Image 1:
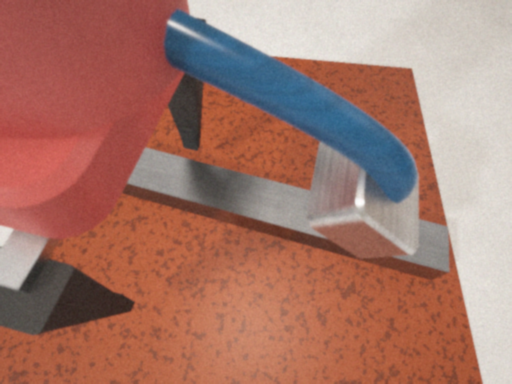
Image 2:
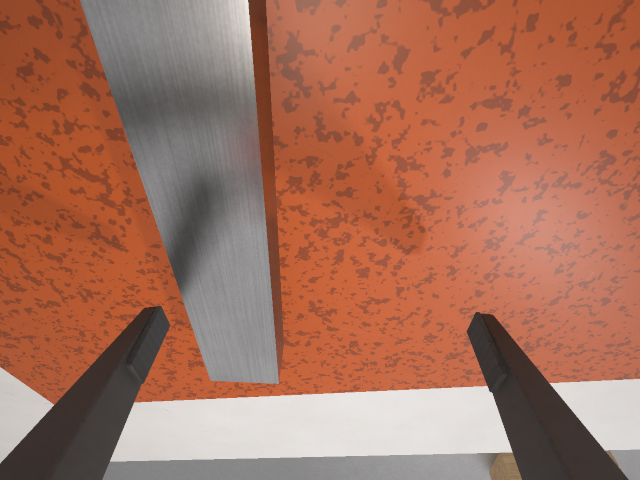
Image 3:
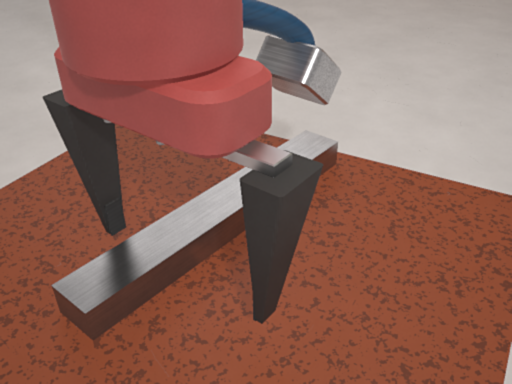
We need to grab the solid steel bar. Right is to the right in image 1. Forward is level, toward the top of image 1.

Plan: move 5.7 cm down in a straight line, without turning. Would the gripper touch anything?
Yes
